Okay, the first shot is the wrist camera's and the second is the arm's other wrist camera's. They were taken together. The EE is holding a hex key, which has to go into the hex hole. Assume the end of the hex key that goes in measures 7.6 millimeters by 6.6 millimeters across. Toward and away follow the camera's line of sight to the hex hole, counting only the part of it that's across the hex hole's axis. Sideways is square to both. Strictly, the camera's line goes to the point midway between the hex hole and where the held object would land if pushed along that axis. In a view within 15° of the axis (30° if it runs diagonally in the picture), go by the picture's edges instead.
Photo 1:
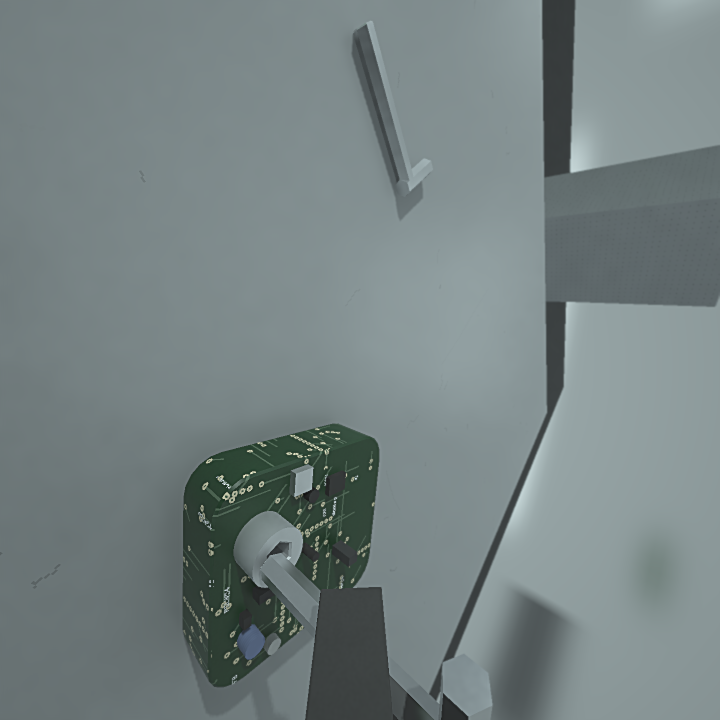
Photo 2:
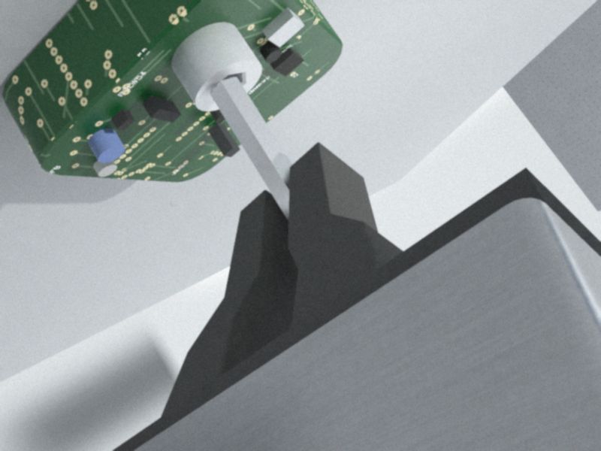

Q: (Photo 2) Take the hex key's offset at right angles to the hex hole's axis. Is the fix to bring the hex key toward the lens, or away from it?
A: Away from the lens, 3.4 mm.
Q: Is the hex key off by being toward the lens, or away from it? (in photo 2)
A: Toward the lens, 3.4 mm.
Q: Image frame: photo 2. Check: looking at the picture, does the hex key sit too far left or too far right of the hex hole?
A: Too far left
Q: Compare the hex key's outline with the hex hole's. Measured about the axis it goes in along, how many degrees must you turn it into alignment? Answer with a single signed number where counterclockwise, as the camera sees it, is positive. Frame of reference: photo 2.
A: -11.4 degrees
